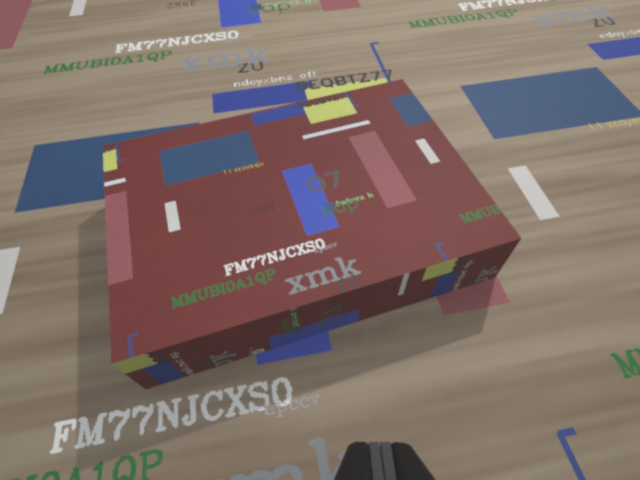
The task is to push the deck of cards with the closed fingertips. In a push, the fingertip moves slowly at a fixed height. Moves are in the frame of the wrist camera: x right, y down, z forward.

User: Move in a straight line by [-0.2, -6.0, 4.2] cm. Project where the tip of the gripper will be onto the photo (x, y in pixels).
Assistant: [353, 182]

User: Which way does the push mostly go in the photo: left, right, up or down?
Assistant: up

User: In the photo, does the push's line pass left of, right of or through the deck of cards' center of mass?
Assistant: Right of it

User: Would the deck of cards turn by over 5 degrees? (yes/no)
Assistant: yes

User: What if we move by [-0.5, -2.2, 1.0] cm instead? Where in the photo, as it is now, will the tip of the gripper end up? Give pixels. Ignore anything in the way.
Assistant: [349, 331]
